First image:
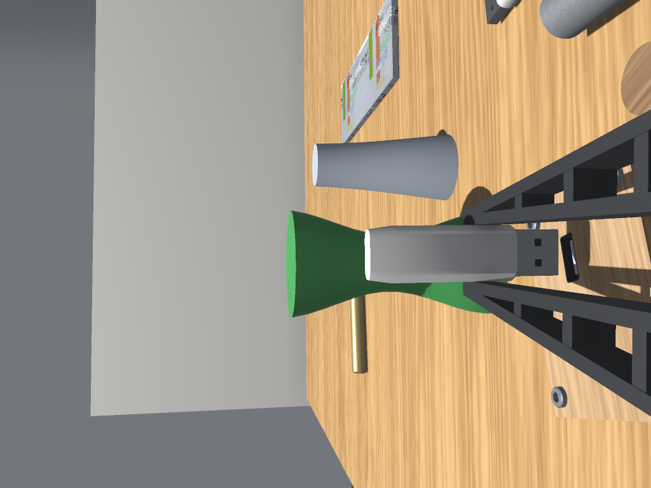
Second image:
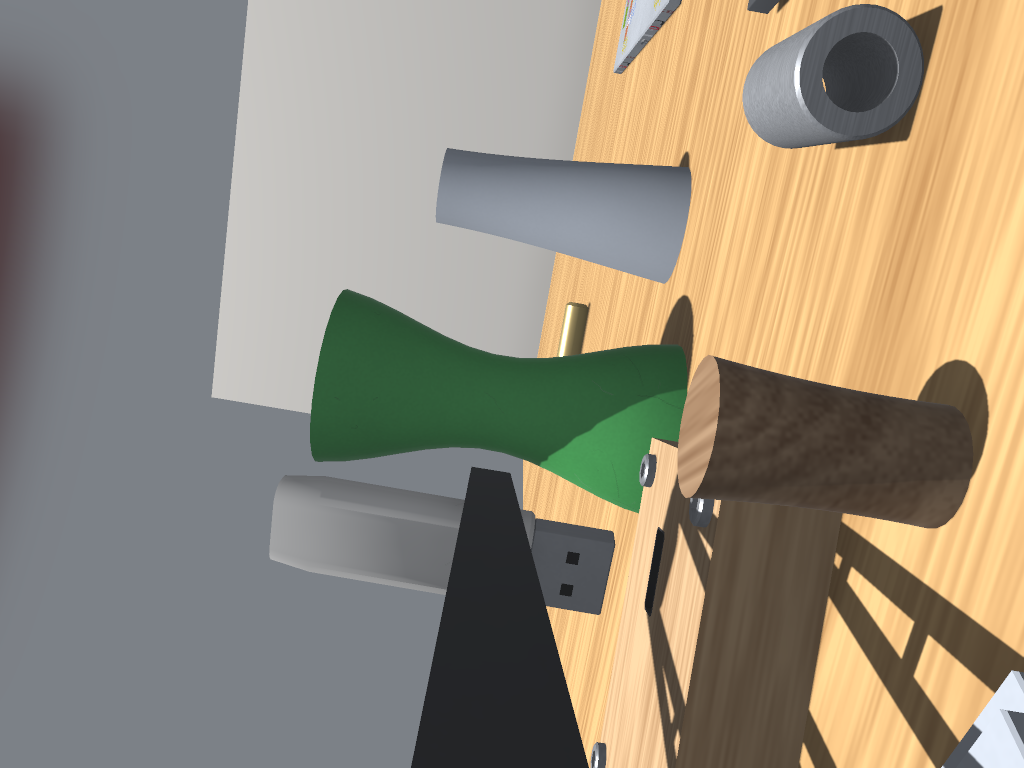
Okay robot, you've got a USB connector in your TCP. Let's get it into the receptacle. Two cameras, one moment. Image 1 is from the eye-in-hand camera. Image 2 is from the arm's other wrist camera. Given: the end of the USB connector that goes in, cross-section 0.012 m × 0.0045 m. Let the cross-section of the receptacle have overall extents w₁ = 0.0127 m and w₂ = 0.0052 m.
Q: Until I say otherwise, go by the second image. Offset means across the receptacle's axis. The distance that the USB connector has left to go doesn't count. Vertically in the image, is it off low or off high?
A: Low

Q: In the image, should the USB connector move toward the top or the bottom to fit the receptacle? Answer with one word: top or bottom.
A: top

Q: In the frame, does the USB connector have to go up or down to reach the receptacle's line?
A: It has to go up in the frame.

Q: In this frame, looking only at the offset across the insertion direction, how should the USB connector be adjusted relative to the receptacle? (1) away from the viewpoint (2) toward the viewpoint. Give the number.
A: 1

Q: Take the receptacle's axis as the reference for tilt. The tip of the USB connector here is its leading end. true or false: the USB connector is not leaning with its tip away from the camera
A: true

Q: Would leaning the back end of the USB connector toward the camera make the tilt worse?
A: No
